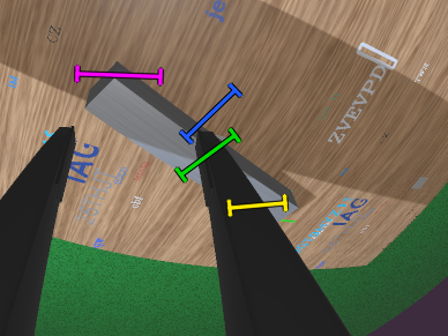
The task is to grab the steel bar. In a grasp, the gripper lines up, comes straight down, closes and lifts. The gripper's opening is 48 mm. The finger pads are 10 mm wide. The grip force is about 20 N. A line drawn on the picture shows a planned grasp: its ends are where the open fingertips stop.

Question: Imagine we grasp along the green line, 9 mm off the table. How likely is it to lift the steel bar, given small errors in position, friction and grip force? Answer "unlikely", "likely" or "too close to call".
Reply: likely
